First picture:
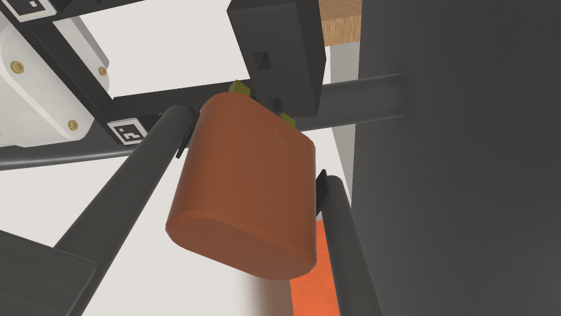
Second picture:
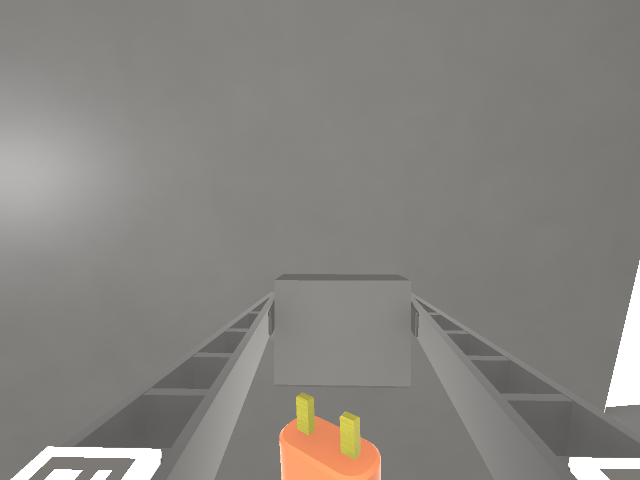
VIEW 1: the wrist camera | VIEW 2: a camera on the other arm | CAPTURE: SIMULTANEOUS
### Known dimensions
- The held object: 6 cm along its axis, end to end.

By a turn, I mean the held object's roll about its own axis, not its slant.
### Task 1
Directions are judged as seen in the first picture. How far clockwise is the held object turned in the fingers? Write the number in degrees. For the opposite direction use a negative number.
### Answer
16
